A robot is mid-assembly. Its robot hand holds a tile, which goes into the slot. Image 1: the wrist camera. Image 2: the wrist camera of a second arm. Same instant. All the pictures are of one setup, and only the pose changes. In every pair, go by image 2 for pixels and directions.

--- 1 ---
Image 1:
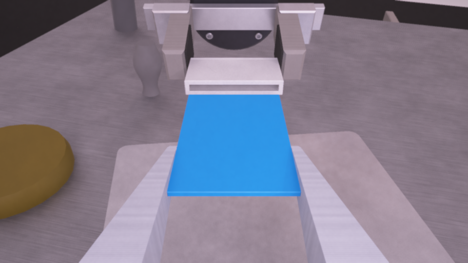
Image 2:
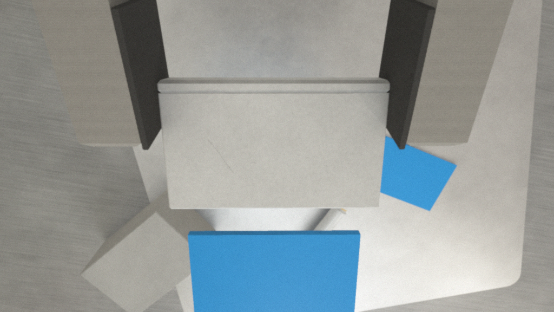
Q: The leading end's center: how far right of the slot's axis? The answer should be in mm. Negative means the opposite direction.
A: 0.0
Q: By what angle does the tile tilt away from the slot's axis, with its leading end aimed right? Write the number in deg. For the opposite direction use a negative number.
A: 0.0
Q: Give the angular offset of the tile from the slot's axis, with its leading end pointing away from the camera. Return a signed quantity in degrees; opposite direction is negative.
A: 0.0
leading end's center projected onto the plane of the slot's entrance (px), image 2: (274,201)

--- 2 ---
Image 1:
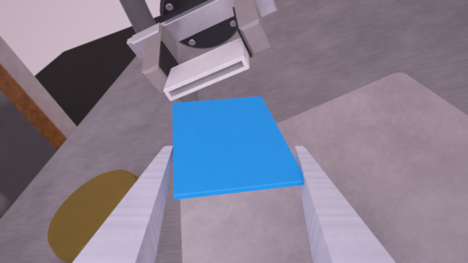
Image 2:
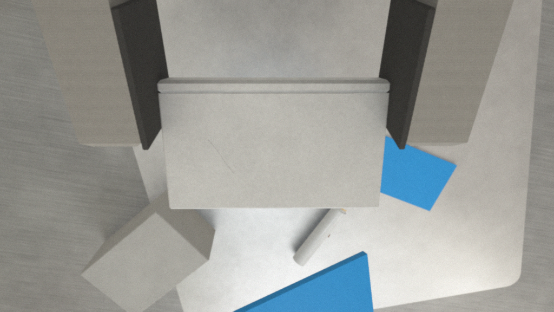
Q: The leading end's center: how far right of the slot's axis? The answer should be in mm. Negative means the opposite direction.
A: 7.4
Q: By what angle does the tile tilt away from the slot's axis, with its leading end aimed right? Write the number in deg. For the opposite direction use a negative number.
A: -9.8
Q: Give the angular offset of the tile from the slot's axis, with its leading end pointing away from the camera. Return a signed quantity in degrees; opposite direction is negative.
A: -1.1
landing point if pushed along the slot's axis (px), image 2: (303,197)

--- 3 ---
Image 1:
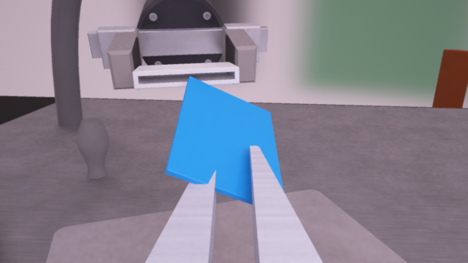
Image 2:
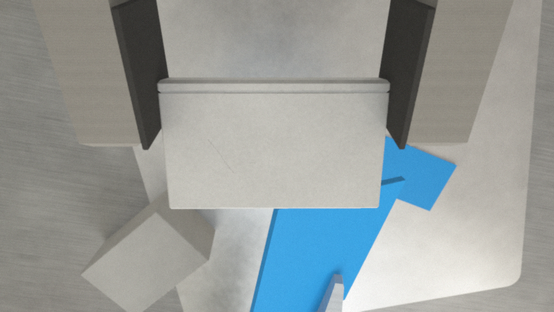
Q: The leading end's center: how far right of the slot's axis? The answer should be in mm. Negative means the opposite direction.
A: 18.7
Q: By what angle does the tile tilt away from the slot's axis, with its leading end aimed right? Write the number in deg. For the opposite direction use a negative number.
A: 11.8
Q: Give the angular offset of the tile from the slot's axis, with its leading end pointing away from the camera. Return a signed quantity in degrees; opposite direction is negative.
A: -17.8
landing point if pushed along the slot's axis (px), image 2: (346,186)

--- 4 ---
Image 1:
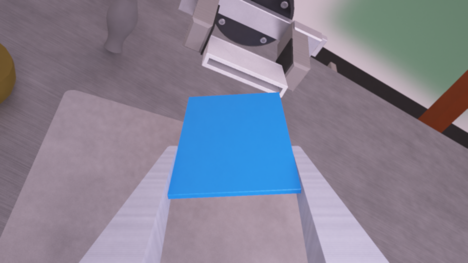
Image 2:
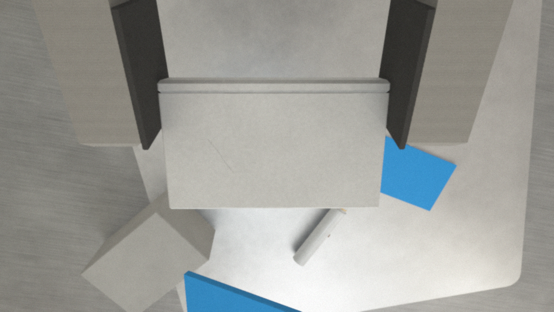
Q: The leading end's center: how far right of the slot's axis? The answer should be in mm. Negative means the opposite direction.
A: -7.1
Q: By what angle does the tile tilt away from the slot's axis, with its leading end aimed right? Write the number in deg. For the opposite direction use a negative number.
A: 0.0
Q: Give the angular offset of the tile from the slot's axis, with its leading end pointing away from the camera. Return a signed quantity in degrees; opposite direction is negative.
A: 0.0
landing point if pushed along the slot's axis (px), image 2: (245,201)

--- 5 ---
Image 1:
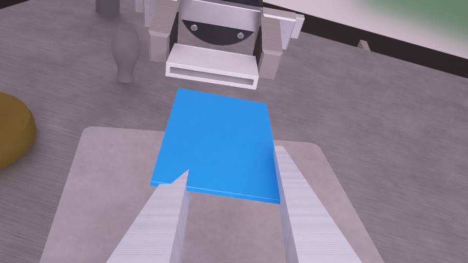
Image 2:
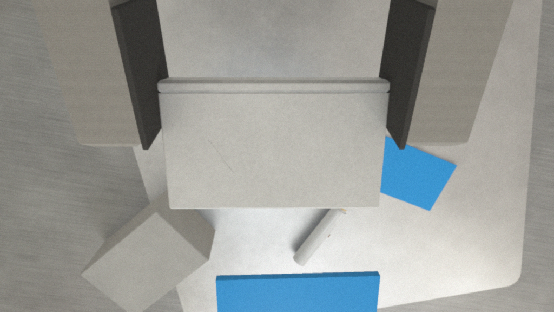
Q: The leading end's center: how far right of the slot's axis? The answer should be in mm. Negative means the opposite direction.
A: 6.4
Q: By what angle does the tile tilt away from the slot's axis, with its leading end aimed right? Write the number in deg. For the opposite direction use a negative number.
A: 0.0
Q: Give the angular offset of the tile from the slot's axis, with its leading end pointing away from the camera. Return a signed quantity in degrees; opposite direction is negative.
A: 0.0
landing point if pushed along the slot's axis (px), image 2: (300,201)

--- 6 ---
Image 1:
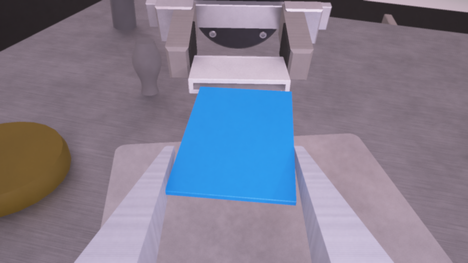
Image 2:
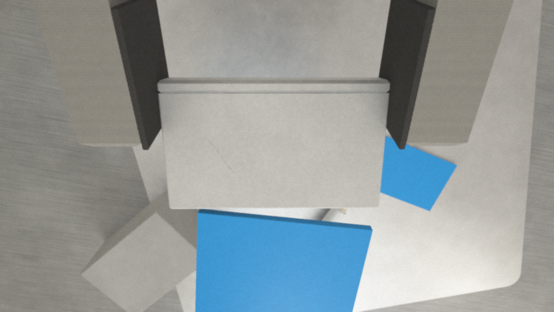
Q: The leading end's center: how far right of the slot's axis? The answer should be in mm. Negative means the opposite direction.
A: 2.9
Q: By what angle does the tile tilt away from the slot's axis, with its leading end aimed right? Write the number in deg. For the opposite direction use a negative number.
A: 6.2
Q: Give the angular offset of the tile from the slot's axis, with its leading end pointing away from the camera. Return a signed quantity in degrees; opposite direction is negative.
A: -4.8
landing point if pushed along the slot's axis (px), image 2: (286,202)
